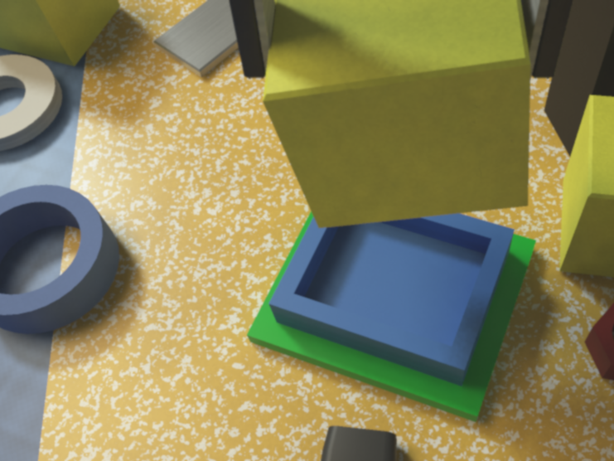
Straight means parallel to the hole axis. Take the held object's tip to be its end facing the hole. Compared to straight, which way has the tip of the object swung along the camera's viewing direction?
Toward the camera
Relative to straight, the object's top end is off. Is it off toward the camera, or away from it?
away
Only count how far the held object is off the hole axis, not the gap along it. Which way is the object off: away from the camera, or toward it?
away
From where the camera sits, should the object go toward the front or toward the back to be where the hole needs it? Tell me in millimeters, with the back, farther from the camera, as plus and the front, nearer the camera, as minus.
-3.9 mm
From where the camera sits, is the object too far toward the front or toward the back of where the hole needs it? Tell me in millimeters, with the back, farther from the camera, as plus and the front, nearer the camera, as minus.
+3.9 mm
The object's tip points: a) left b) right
b
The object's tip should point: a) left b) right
a
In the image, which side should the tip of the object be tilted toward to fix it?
Left
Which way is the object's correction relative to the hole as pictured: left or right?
Left
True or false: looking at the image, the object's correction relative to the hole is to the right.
False
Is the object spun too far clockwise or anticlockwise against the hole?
anticlockwise
